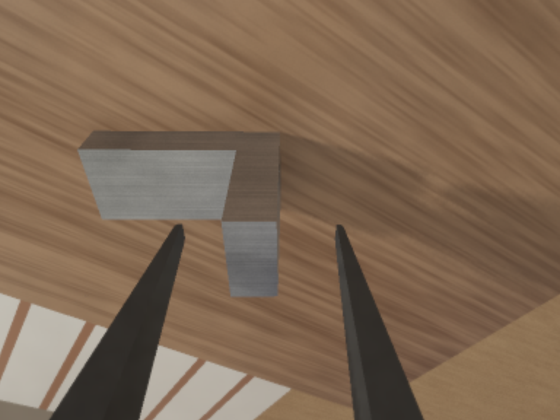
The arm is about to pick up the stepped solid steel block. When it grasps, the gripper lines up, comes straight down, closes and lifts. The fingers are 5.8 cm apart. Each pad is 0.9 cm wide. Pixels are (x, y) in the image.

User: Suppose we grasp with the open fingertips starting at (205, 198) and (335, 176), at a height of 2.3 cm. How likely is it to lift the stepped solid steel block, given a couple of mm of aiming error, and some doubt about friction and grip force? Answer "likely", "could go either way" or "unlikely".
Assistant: likely
